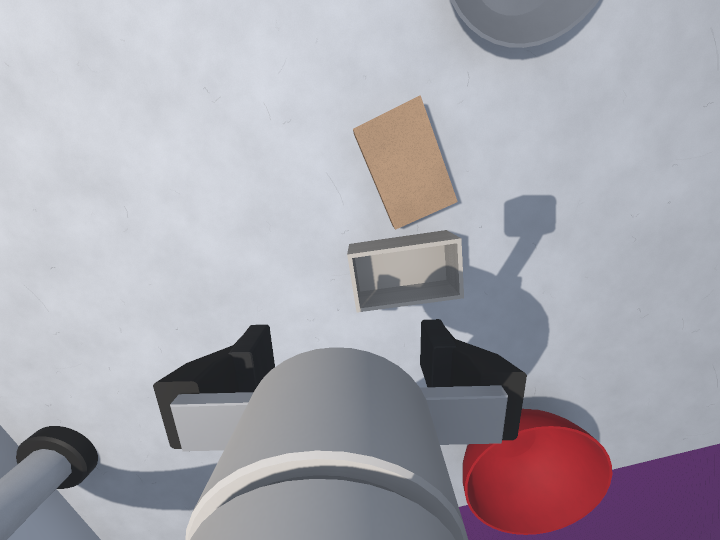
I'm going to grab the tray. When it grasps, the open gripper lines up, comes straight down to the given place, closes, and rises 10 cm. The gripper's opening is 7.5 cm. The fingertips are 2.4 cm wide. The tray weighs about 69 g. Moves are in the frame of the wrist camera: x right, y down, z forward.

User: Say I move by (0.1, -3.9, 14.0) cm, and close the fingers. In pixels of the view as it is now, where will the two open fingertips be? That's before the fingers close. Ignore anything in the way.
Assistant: (316, 270) and (392, 267)

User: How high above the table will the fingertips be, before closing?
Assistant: 3.6 cm

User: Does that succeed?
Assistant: Yes.
